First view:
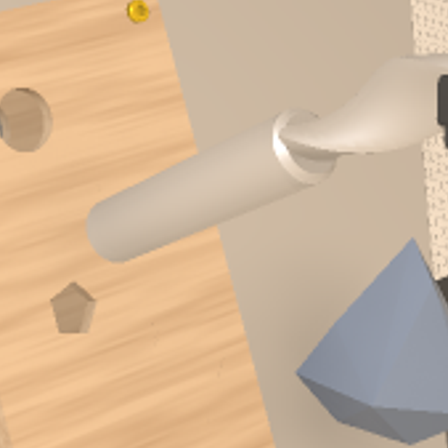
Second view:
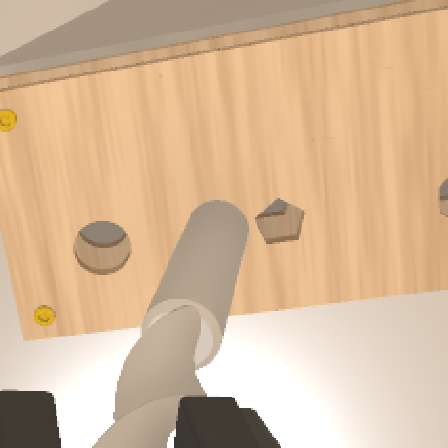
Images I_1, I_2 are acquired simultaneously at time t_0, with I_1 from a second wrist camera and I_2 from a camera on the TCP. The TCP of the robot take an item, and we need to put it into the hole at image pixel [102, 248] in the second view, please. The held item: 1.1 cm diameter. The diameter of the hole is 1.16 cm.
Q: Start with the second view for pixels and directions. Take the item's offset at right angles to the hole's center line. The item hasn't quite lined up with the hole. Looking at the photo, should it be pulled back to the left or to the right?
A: It should be pulled back to the left.
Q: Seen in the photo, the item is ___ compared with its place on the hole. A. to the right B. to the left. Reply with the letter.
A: A
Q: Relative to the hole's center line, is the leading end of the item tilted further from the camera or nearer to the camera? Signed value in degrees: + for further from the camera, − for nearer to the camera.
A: 3
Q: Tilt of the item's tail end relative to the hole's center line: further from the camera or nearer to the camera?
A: nearer
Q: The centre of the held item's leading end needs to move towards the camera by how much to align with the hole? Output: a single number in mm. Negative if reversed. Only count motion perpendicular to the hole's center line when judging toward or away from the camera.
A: -5
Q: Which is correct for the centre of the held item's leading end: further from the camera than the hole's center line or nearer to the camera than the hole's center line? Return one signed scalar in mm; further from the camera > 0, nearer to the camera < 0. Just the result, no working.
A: -5
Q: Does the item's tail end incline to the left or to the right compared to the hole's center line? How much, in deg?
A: 11° left
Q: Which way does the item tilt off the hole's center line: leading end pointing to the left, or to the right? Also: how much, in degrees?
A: 11° right
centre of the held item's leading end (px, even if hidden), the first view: (110, 232)
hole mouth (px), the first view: (24, 119)
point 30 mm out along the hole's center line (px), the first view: (119, 96)
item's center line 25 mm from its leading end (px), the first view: (197, 193)
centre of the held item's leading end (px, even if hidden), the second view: (218, 227)
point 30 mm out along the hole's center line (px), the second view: (99, 308)
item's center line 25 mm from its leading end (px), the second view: (201, 273)
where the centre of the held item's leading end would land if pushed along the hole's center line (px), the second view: (212, 209)
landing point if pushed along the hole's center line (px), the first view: (77, 235)
